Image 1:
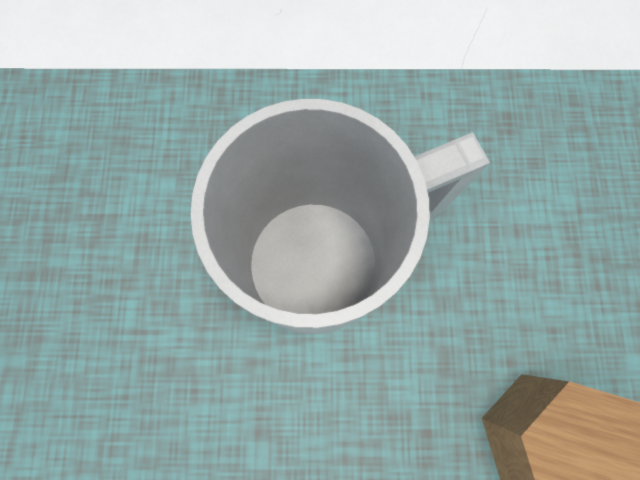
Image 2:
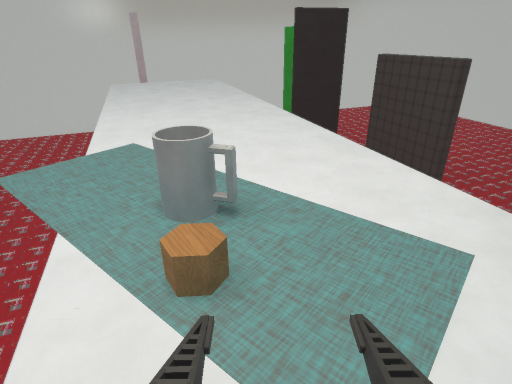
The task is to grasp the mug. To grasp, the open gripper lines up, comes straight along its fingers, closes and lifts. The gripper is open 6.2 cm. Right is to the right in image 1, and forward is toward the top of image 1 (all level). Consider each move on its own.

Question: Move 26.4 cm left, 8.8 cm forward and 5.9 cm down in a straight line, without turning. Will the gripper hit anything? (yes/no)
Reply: yes

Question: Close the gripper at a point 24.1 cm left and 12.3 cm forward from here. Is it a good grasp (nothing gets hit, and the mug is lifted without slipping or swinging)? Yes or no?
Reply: No

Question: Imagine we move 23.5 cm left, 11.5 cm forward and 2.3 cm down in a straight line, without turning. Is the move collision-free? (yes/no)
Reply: no
